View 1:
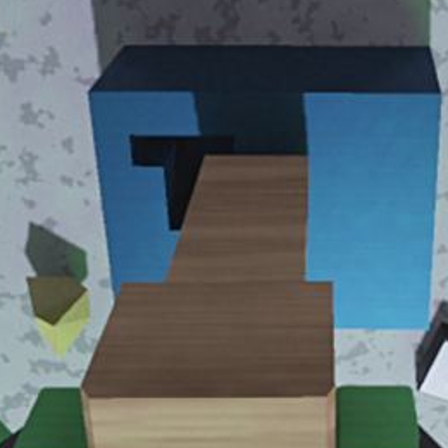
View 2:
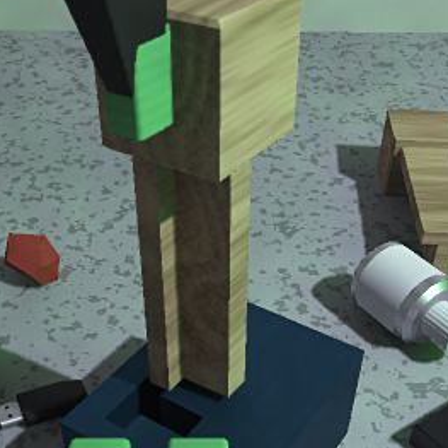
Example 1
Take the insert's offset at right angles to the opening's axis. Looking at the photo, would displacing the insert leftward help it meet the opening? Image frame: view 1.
Yes

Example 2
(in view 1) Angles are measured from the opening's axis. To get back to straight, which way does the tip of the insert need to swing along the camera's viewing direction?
Toward the camera

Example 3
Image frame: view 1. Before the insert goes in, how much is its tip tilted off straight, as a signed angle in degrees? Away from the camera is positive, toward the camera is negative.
+3°

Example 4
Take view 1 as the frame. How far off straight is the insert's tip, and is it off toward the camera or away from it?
3°, away from the camera
